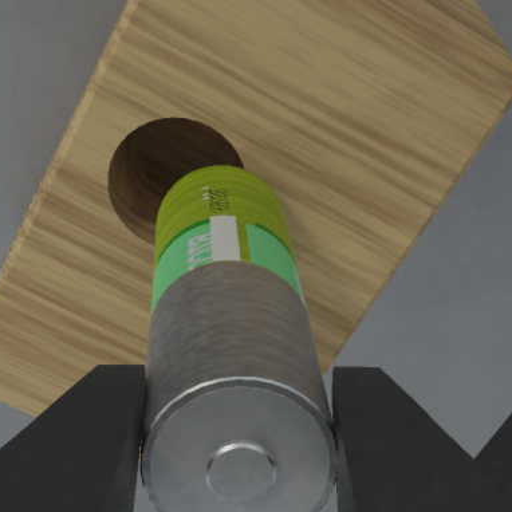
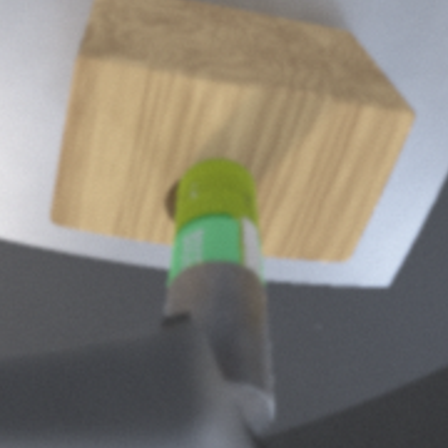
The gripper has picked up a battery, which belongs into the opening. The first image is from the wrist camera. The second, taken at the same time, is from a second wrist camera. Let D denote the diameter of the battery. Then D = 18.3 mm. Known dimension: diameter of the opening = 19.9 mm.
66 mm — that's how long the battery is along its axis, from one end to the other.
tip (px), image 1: (221, 228)
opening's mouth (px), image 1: (177, 186)
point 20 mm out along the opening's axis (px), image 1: (166, 245)
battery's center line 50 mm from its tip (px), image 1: (234, 391)
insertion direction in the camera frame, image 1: [0.00, -0.56, 0.83]
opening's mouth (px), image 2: (204, 203)
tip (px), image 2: (217, 189)
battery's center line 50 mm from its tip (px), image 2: (215, 347)
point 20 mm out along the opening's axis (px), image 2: (209, 256)
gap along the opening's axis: 4.0 mm
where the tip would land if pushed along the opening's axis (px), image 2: (215, 179)
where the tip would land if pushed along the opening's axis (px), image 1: (222, 216)
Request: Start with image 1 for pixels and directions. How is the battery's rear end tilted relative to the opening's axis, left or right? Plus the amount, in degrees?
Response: right, 3°
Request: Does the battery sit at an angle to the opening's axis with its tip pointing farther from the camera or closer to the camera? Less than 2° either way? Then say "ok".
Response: farther
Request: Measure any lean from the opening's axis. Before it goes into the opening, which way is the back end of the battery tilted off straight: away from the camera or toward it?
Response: The back end is tilted 5° toward the camera.
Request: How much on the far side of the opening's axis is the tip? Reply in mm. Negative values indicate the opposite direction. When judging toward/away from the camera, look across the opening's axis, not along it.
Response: 3.6
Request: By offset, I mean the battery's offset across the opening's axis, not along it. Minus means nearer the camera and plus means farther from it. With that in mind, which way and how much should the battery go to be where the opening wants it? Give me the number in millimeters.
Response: -3.6 mm
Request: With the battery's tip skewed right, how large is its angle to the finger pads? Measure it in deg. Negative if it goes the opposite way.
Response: -4
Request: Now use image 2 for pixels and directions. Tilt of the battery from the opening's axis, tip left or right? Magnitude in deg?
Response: right, 5°
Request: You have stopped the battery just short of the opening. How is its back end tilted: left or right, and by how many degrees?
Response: Left, 5°
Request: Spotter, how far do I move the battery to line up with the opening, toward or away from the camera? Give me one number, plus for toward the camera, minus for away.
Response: -6.9 mm
